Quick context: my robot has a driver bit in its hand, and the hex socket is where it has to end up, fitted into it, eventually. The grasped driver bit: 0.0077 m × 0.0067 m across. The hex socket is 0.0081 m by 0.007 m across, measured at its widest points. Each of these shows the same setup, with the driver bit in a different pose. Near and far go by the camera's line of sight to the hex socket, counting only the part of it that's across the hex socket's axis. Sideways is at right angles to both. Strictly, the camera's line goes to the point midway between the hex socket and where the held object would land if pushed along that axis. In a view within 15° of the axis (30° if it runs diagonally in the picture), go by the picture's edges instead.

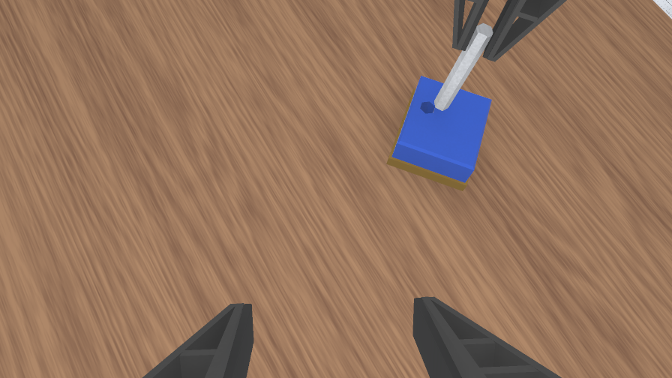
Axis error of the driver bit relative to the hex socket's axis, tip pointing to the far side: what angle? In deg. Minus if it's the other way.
1.1
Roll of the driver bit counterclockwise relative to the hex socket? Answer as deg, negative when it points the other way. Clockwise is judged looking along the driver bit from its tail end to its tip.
23.6
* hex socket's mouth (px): (427, 107)
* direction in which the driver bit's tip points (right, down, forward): [-0.13, 0.41, 0.90]

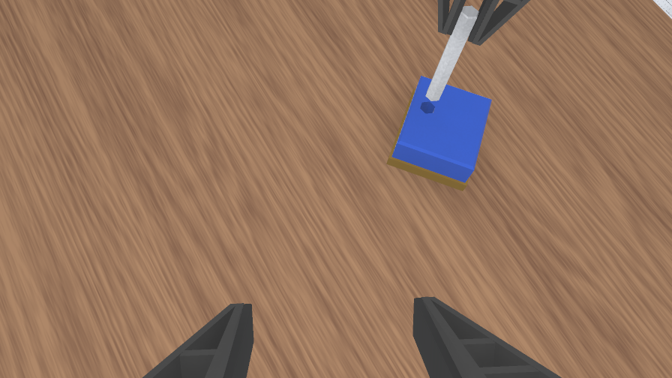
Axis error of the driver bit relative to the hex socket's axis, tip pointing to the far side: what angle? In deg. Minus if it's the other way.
0.0
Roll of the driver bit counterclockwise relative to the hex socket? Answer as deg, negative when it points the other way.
0.0
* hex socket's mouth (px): (427, 107)
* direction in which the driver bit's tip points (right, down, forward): [-0.09, 0.45, 0.89]

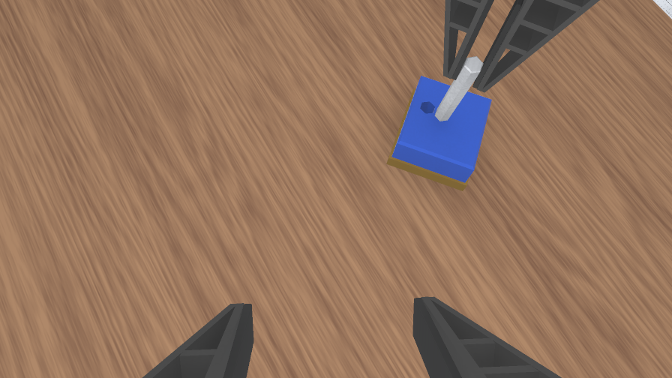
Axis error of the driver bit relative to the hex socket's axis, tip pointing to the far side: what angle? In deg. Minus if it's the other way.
14.5
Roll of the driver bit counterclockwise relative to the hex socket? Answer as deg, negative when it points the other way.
-0.4
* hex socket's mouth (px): (427, 107)
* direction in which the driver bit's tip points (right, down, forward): [-0.01, 0.22, 0.98]

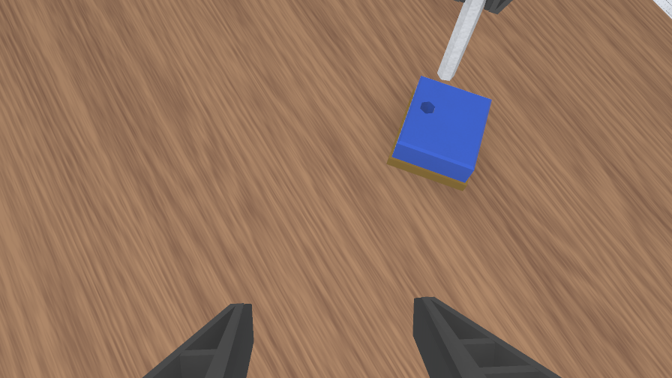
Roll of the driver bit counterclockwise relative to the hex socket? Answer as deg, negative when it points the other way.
-19.0
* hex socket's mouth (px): (427, 107)
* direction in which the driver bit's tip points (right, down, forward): [-0.06, 0.46, 0.89]

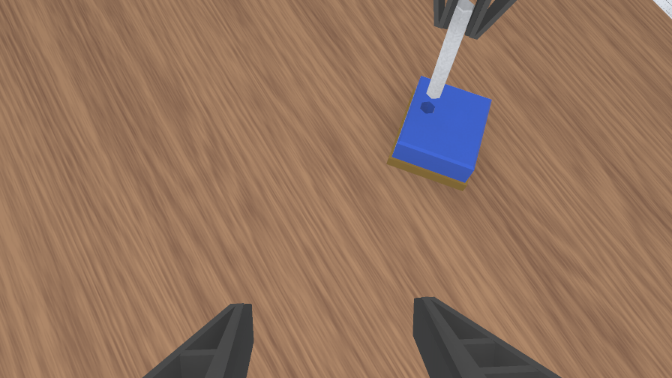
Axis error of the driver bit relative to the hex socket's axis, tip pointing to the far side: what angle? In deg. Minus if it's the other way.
-0.3
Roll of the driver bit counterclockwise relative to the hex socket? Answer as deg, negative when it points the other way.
-3.7
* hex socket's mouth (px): (427, 107)
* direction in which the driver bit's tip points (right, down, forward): [-0.05, 0.47, 0.88]

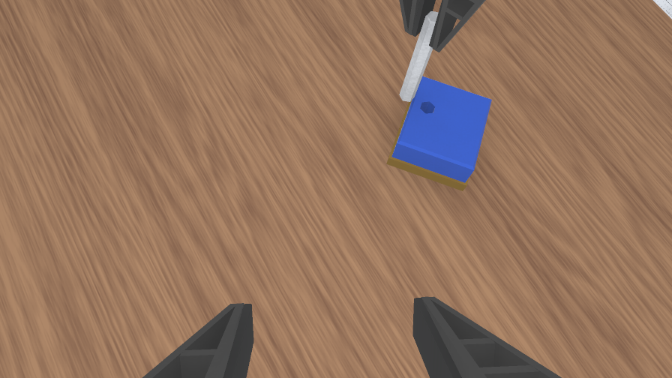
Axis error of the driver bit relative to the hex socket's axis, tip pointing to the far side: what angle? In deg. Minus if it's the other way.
0.0
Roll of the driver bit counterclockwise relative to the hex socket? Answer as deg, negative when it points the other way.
-19.4
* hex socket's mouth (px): (427, 107)
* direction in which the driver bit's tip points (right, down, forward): [-0.09, 0.45, 0.89]

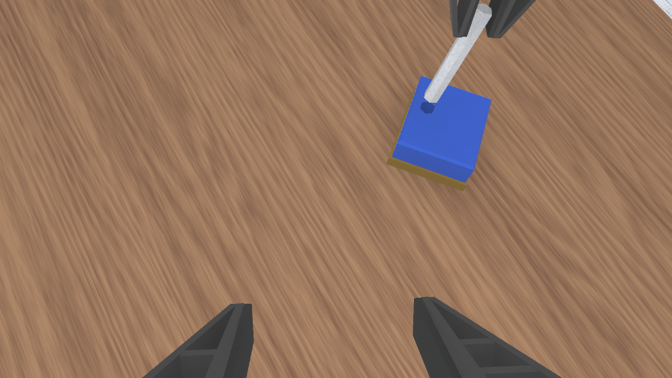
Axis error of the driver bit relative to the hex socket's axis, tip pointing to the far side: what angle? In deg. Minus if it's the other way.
-6.9
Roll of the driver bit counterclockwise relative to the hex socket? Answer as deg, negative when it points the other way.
3.9
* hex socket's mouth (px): (427, 107)
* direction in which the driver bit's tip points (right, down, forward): [-0.23, 0.50, 0.84]
